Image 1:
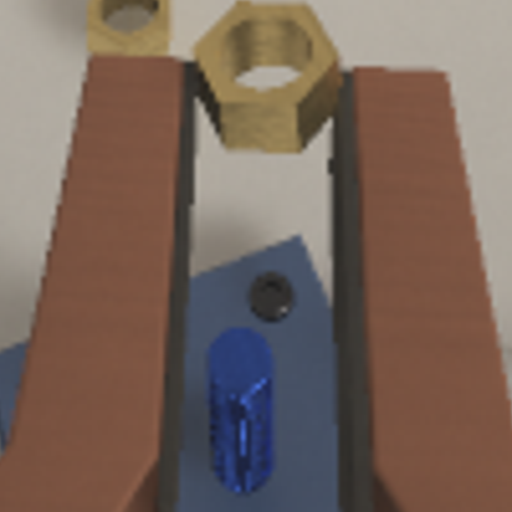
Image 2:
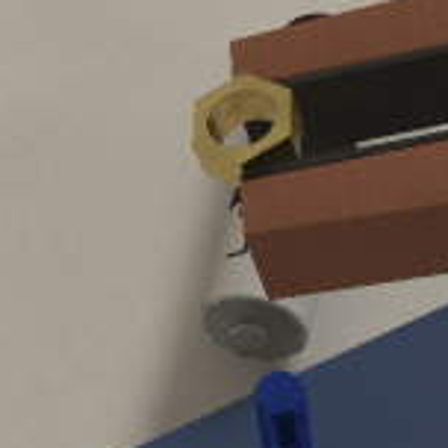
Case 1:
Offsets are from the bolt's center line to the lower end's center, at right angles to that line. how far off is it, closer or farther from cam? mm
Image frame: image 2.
farther, 3.1 mm
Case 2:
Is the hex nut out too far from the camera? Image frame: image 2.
Yes
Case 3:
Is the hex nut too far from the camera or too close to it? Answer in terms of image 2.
Too far from the camera, by 3.1 mm.
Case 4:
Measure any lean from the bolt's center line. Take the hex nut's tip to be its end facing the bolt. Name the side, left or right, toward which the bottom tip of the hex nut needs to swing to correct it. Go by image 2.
left
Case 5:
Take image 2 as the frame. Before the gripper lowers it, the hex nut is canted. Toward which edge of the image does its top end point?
Left
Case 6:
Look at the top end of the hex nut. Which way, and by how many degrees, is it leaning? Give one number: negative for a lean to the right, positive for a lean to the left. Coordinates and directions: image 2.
+10.1°
